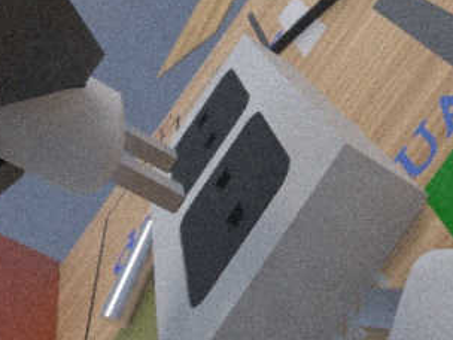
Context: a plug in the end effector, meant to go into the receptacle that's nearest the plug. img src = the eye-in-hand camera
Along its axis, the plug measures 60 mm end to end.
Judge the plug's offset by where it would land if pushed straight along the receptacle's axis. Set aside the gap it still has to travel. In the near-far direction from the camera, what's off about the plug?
It's too near the camera.

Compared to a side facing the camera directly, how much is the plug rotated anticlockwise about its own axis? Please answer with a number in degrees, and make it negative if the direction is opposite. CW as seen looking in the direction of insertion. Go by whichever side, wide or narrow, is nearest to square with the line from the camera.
-16

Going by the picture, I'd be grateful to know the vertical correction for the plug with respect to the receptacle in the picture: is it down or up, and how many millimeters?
Up, 2 mm

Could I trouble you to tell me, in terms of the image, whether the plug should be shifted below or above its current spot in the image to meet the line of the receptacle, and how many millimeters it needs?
Above, 2 mm
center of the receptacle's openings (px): (228,198)
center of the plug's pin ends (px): (176,180)
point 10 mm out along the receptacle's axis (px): (191,178)
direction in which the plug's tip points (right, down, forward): [0.77, 0.52, 0.36]
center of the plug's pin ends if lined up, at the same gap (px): (174,168)
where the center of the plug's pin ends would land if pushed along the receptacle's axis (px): (233,210)
